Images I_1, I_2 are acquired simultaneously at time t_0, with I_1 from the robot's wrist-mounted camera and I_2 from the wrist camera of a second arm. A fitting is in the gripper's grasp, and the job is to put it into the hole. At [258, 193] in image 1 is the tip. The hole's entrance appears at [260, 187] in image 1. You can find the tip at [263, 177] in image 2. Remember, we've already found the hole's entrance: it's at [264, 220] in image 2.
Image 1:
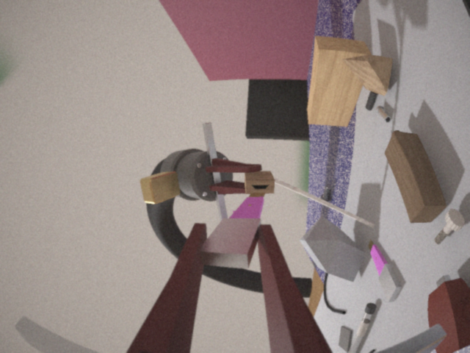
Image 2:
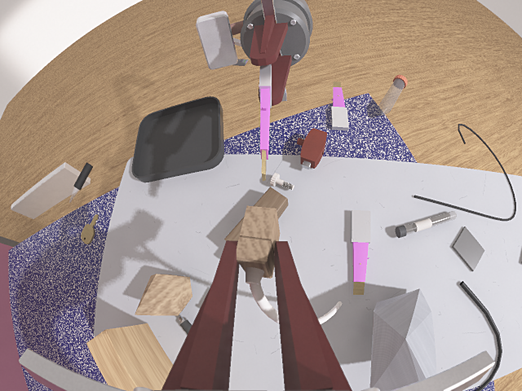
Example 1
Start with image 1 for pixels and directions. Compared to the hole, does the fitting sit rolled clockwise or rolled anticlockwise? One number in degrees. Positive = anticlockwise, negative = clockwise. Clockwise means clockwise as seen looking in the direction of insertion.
6

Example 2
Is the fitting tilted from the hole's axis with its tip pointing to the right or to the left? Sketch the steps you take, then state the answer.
Tip at [258, 193]
50 mm back along its center line: [243, 222]
If it were straight, that would be at [267, 232]
The difference has a component of 20.8 px to the left
At about 1.84 px/mm, that's 20.8 / 1.84 = 11.3 mm
Its tail end leans asin(11.3 / 50) = 13° that way, so its tip points to the right
=> right

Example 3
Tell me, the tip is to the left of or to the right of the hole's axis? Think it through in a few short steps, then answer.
Tip at [258, 193], hole at [260, 187]
Gap along the axis ≈ 21.9 mm
Pushed straight in, it lands at [255, 182]
Its miss has a component of 3.4 px to the left
Scale that way ≈ 1.17 px/mm
Offset = 3.4 / 1.17 = 2.9 mm
=> left

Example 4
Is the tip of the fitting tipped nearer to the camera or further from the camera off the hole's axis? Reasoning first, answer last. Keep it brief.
Tip at [258, 193]
50 mm back along its center line: [243, 222]
If it were straight, that would be at [267, 232]
The difference has a component of 14.0 px nearer to the camera
At about 1.5 px/mm, that's 14.0 / 1.5 = 9.3 mm
Its tail end leans asin(9.3 / 50) = 11° that way, so its tip points further from the camera
=> further

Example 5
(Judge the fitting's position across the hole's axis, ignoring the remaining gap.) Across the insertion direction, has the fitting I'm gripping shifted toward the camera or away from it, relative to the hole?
It has shifted toward the camera.

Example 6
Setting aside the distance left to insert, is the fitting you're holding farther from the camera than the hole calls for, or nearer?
Nearer
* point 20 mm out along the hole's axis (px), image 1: [263, 197]
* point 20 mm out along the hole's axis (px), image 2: [271, 185]
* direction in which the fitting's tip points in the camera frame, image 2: [-0.02, 0.95, -0.31]
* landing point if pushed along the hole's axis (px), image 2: [255, 215]

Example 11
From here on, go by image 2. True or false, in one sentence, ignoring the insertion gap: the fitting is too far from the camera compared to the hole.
False, it is not too far from the camera.

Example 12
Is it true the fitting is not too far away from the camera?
Yes
